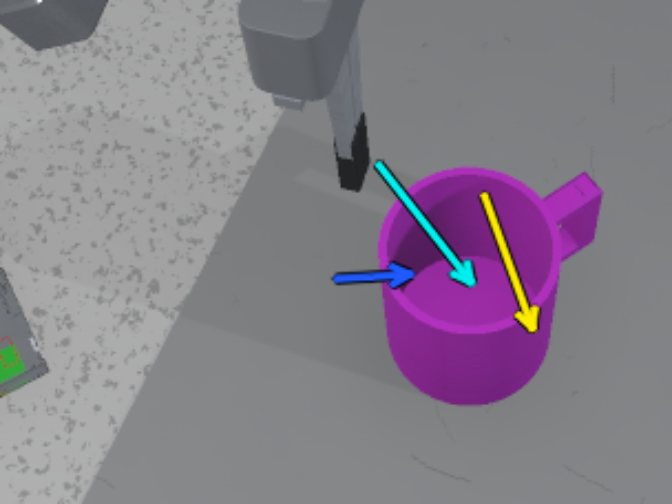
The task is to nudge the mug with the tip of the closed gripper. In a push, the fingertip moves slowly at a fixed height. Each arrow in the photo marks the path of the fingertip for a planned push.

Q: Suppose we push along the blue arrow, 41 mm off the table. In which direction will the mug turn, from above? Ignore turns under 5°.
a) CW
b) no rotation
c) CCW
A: b
